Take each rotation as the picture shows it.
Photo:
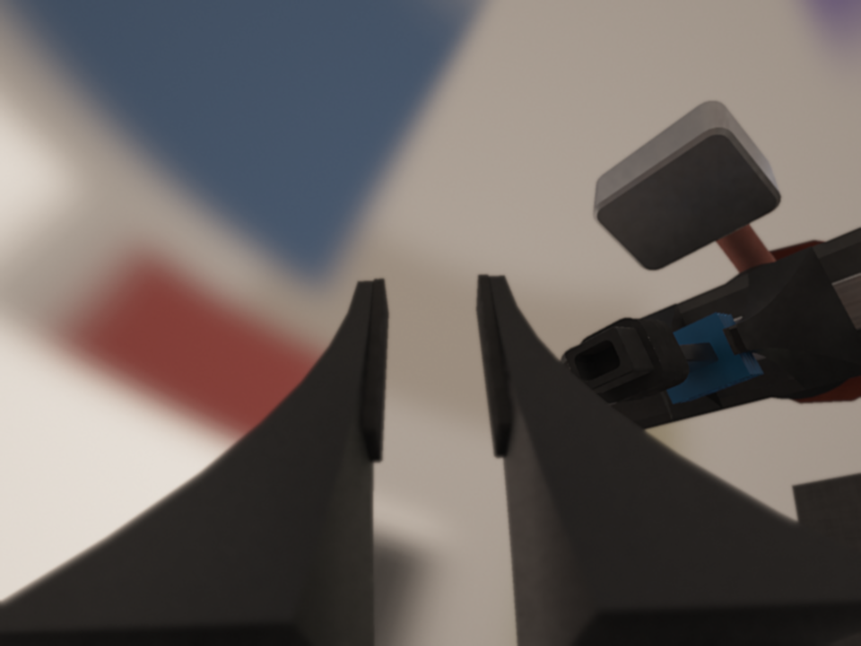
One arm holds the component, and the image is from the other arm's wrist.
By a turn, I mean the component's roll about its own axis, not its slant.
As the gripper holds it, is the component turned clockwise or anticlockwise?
anticlockwise
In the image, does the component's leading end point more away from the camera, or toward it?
toward
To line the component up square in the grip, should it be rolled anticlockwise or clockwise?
clockwise
